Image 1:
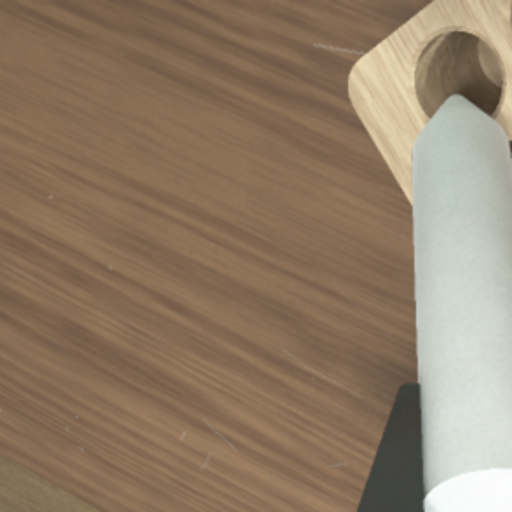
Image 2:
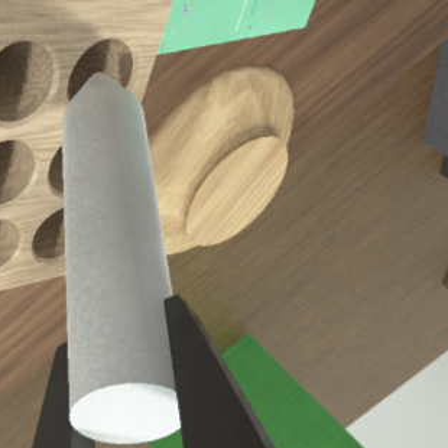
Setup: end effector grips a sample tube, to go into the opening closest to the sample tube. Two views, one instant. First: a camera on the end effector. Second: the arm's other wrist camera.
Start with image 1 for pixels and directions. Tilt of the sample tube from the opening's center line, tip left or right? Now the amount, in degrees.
23° left
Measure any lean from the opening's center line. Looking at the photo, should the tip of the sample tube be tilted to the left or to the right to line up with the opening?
To the right.
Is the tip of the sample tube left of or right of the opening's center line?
Right
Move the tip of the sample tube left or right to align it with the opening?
Left
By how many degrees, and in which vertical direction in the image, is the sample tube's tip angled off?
18° up
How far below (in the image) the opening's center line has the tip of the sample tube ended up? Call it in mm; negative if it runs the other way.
4.4
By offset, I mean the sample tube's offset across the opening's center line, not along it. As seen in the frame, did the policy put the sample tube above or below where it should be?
Below
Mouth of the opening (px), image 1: [455, 84]
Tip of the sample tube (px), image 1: [455, 105]
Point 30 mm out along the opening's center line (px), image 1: [409, 111]
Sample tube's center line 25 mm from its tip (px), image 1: [461, 165]
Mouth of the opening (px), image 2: [103, 79]
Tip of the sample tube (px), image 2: [98, 81]
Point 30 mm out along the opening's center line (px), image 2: [160, 128]
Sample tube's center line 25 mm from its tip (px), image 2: [103, 130]
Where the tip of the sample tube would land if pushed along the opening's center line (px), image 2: [93, 76]
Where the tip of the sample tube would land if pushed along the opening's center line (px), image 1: [460, 102]
